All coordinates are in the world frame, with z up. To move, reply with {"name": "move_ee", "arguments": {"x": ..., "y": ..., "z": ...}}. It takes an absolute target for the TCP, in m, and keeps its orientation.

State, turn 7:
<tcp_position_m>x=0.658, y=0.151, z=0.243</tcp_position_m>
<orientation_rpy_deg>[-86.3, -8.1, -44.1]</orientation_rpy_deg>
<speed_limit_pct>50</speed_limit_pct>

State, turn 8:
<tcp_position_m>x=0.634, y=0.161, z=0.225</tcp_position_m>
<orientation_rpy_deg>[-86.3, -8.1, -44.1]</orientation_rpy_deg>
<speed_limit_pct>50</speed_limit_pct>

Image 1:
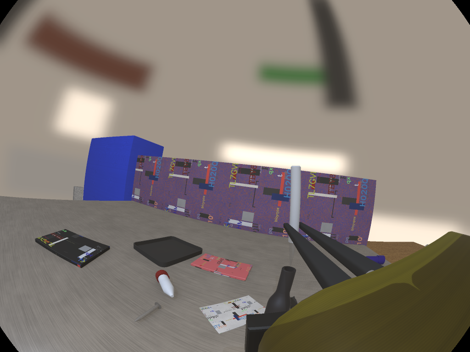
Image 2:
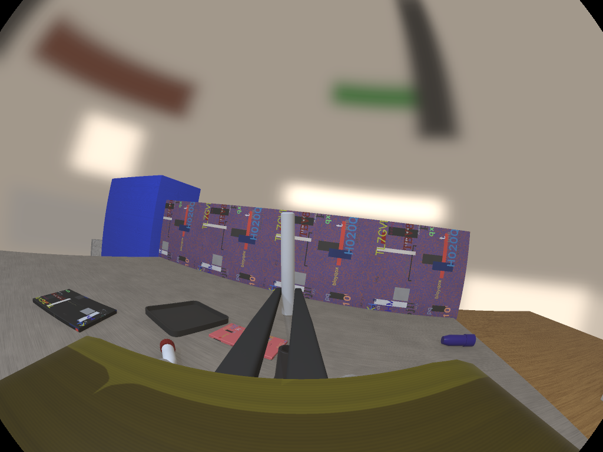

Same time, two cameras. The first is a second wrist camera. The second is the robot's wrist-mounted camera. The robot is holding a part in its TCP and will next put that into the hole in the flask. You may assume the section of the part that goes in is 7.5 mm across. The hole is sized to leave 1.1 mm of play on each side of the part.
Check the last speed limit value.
50%

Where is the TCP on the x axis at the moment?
0.634 m

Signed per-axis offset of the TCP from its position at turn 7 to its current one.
x=-0.024, y=0.010, z=-0.018

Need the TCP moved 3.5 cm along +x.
{"name": "move_ee", "arguments": {"x": 0.669, "y": 0.161, "z": 0.225}}
